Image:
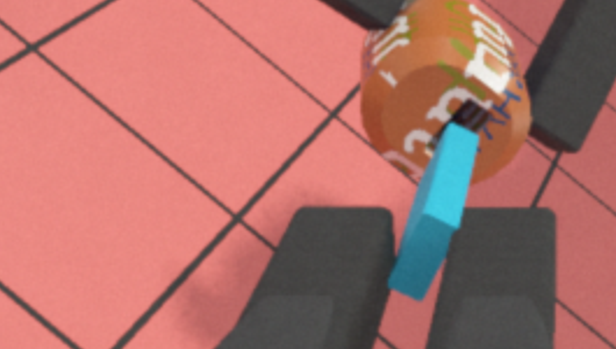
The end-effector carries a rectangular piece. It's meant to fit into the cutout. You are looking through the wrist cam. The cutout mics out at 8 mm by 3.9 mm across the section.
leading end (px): (448, 161)
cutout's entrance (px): (458, 132)
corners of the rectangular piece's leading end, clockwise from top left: (449, 121), (480, 136), (447, 199), (417, 185)
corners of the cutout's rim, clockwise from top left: (468, 97), (494, 116), (449, 167), (422, 148)
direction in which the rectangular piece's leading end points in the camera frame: [0.04, -0.20, 0.98]
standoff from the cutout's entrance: 13.7 mm
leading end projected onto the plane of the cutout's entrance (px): (441, 102)
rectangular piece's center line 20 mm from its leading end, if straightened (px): (462, 268)
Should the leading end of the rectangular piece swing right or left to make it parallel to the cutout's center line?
left
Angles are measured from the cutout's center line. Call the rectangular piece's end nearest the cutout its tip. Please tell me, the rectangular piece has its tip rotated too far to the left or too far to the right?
Too far to the right.
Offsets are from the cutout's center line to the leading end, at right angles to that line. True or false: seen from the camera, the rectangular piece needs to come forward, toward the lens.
False
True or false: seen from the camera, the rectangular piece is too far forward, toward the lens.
True
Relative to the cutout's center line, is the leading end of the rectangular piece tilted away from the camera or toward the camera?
away
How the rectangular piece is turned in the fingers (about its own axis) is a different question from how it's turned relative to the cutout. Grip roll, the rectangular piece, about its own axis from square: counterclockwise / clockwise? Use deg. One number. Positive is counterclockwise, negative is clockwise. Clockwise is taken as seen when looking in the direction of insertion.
-27
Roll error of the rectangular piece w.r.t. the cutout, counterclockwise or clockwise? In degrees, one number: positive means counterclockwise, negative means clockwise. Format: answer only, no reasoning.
14
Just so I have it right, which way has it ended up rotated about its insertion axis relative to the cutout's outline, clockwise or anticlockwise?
Anticlockwise
